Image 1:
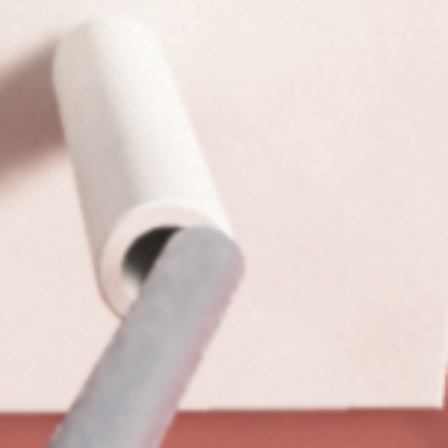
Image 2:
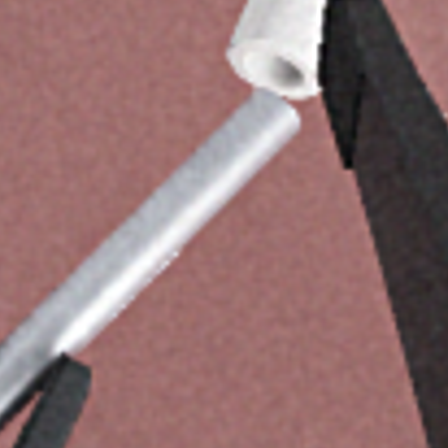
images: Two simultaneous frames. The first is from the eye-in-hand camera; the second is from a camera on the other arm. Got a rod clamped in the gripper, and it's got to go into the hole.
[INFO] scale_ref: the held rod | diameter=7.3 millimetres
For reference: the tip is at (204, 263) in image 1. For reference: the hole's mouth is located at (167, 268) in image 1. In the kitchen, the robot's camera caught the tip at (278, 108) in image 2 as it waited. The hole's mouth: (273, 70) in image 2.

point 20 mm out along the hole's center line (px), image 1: (195, 364)
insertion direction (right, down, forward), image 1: [-0.03, -0.49, 0.87]
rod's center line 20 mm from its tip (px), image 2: (169, 217)
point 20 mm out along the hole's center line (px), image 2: (219, 202)
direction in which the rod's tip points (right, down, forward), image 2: [0.71, -0.65, 0.27]
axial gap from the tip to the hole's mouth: 6.4 mm
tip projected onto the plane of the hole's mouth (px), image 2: (295, 66)
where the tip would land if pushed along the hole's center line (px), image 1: (194, 236)
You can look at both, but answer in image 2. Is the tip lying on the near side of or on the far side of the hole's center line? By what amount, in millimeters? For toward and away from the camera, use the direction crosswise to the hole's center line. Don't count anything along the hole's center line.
3.2 mm to the near side
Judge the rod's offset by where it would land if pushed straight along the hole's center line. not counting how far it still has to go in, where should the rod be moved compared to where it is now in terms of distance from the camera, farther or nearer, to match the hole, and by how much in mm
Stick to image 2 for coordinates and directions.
farther, 3.2 mm
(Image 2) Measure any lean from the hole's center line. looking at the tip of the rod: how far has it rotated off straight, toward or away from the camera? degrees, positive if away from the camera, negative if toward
-5°
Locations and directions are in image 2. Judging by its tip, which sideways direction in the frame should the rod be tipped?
Left
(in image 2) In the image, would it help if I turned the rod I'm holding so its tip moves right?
No
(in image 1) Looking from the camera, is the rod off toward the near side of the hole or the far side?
Near side
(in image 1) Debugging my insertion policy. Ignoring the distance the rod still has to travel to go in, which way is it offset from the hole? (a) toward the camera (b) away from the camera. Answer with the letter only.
a
